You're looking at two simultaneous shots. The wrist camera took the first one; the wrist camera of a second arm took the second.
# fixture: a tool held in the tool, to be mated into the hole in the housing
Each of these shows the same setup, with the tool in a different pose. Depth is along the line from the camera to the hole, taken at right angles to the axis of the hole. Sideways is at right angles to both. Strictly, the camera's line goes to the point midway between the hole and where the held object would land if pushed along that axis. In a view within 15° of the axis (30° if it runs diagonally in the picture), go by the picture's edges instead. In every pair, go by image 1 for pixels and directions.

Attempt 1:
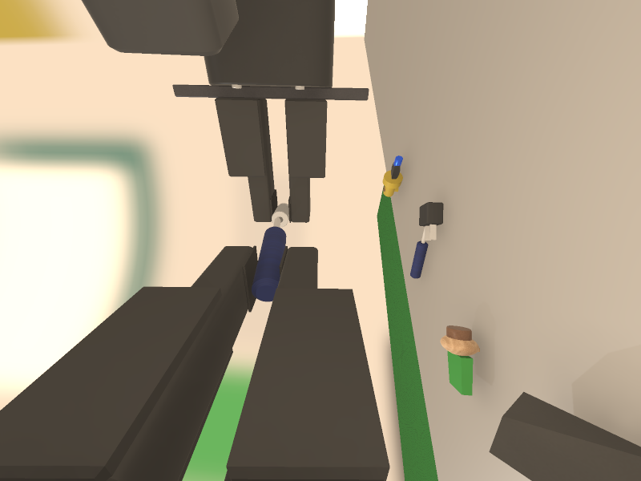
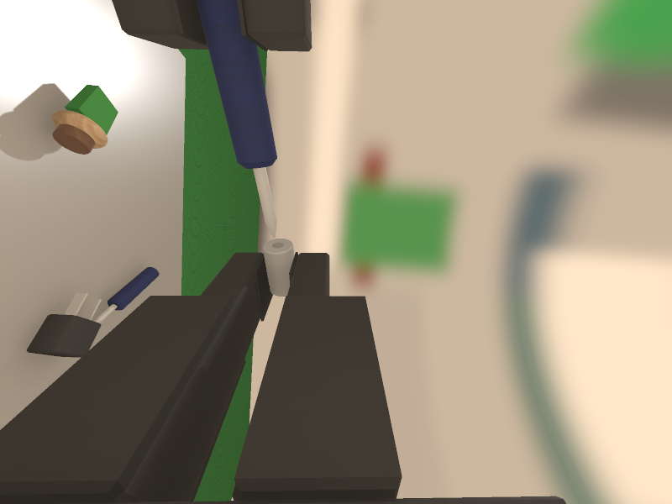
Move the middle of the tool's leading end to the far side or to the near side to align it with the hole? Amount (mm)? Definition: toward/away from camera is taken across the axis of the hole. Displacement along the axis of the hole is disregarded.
Far side, 3.5 mm
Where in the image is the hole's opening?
(279, 219)
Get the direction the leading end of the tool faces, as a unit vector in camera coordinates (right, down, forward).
[-0.10, -0.49, 0.86]
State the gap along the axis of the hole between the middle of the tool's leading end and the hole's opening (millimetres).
5.8 mm

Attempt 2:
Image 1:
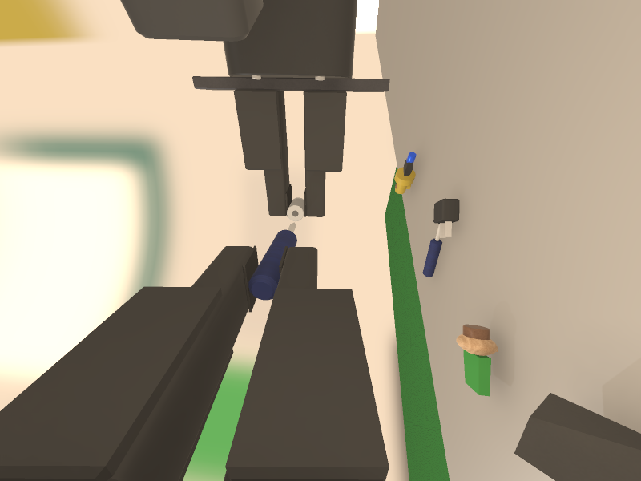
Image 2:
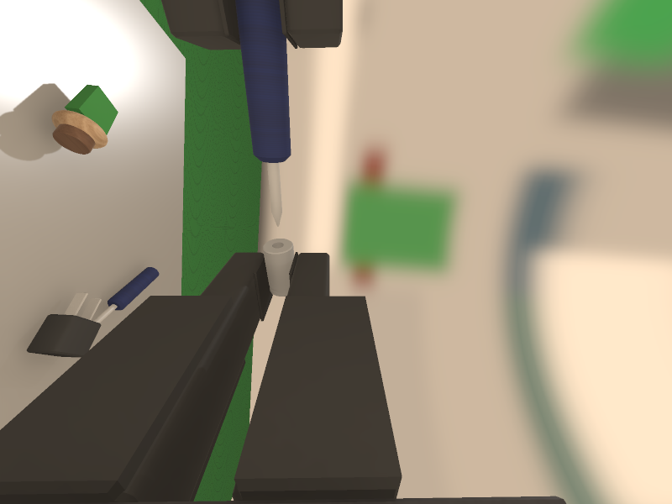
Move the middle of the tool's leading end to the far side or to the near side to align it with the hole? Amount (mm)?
Near side, 4.3 mm
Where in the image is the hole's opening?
(295, 213)
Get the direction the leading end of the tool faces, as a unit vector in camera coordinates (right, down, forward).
[0.07, -0.43, 0.90]
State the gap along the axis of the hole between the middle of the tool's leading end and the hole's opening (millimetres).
6.2 mm
